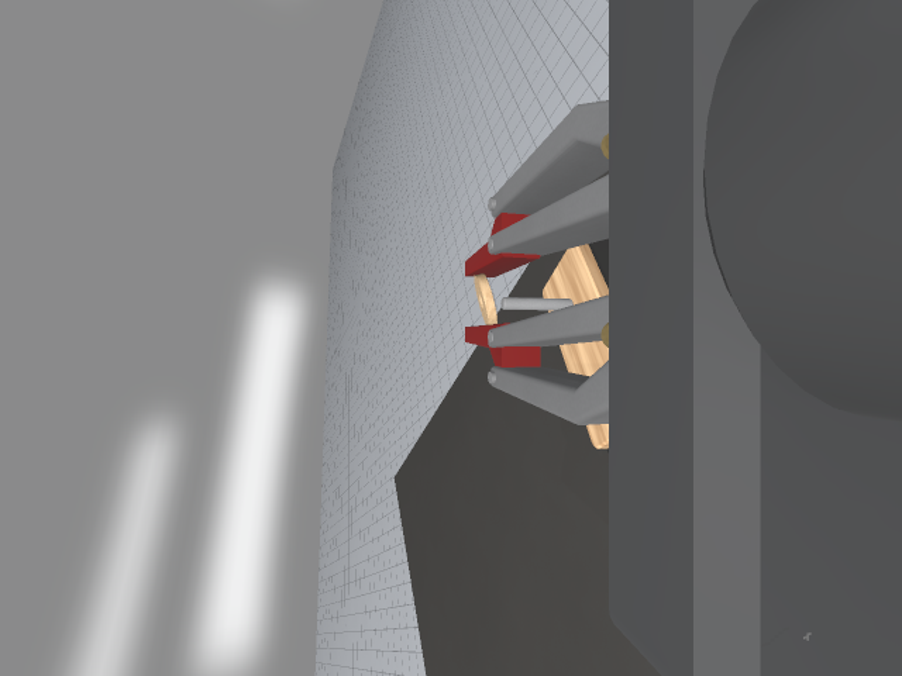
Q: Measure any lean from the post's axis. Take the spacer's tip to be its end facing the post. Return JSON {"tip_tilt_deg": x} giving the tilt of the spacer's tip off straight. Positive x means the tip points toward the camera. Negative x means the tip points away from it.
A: {"tip_tilt_deg": 12}
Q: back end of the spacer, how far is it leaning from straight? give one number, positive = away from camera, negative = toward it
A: +12°
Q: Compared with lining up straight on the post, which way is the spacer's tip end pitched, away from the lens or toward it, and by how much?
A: Toward the lens, 12°
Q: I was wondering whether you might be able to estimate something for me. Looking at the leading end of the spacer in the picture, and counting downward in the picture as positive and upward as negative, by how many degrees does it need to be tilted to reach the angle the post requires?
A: +16°
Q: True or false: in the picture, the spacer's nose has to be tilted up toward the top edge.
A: False
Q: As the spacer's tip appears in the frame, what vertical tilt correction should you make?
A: Tip tilted down
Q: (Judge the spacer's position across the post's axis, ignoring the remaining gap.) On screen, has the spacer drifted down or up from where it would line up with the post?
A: Up
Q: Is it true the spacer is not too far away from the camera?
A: Yes
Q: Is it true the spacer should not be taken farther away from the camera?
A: No
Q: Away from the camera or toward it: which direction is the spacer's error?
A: Toward the camera.
